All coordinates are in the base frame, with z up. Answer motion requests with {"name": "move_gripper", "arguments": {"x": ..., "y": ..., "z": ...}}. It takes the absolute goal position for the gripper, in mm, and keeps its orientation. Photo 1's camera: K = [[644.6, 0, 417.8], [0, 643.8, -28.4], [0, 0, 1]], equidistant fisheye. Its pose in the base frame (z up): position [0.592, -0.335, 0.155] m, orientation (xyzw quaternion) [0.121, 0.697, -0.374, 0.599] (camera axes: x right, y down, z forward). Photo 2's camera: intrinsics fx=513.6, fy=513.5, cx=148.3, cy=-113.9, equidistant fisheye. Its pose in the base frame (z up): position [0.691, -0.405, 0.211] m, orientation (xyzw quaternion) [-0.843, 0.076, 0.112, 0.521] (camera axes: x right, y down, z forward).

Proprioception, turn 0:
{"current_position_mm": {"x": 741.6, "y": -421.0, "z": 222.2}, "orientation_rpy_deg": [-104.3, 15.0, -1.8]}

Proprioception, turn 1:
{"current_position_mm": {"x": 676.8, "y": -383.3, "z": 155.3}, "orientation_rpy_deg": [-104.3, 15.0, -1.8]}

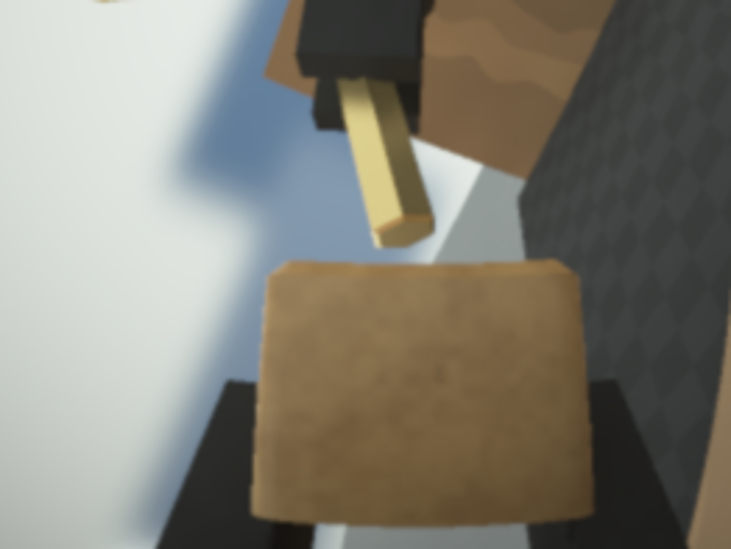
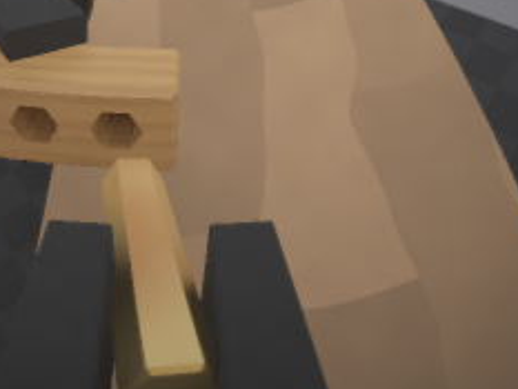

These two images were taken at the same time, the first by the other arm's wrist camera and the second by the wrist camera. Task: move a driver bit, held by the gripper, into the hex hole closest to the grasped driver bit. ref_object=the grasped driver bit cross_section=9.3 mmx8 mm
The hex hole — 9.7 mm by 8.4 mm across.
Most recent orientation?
[-104.3, 15.0, -1.8]

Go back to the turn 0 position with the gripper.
{"name": "move_gripper", "arguments": {"x": 741.6, "y": -421.0, "z": 222.2}}

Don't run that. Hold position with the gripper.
{"name": "move_gripper", "arguments": {"x": 676.8, "y": -383.3, "z": 155.3}}

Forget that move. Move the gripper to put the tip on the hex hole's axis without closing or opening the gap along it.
{"name": "move_gripper", "arguments": {"x": 672.4, "y": -383.3, "z": 155.2}}
